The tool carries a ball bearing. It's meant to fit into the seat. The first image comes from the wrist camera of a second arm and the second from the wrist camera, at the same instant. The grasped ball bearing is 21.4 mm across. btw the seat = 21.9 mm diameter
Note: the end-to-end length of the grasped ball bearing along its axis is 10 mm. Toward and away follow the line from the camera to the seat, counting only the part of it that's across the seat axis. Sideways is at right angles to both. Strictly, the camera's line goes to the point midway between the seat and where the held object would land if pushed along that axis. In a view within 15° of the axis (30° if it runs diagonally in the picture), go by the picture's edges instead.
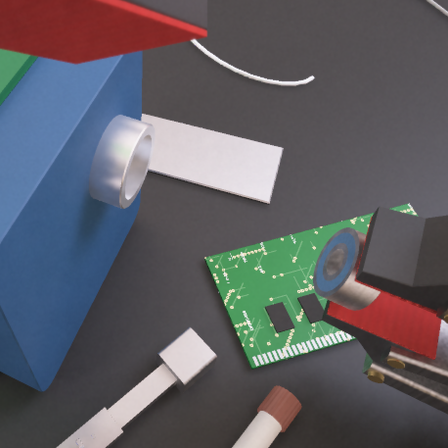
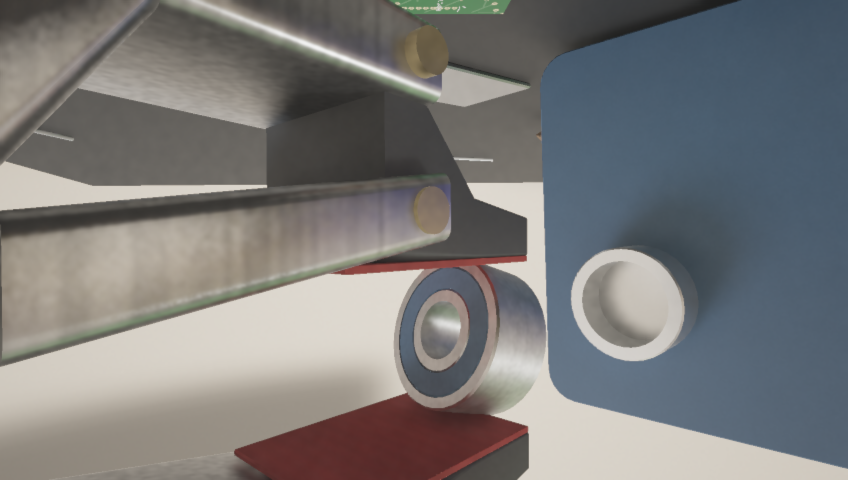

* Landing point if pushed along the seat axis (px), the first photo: [130, 189]
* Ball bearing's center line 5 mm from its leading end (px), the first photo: [350, 268]
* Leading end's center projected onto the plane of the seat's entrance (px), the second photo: [648, 289]
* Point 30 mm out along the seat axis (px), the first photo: [229, 198]
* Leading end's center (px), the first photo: [335, 261]
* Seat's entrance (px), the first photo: [138, 167]
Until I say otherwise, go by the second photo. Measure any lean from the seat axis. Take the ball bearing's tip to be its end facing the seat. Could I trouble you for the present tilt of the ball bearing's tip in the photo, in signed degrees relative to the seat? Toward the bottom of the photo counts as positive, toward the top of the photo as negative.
+20°
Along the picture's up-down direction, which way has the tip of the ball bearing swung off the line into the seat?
Downward
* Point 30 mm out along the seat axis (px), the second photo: [562, 324]
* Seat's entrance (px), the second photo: [622, 304]
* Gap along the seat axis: 63.6 mm
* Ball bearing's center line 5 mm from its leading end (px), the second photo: [464, 335]
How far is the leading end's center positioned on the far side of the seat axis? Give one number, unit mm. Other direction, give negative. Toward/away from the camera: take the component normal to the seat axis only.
-7.5
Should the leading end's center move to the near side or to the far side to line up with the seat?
Far side
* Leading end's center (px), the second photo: [487, 340]
